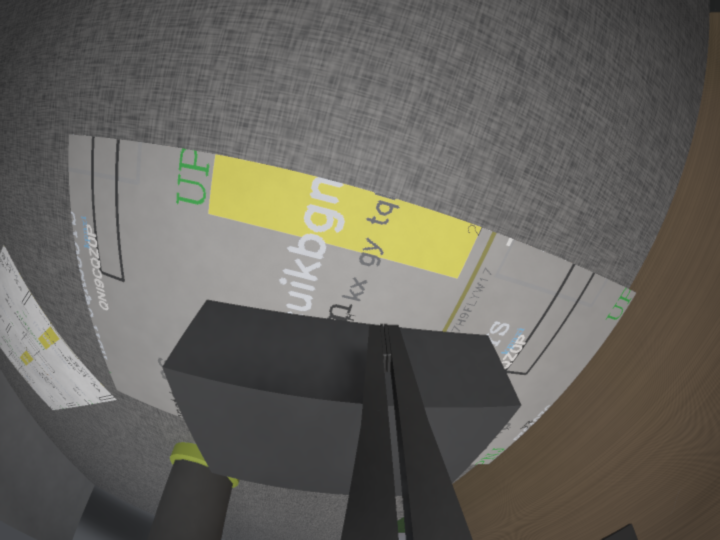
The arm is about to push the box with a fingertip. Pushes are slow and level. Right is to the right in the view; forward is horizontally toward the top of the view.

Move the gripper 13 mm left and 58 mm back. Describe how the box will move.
It slides along with almost no turn.
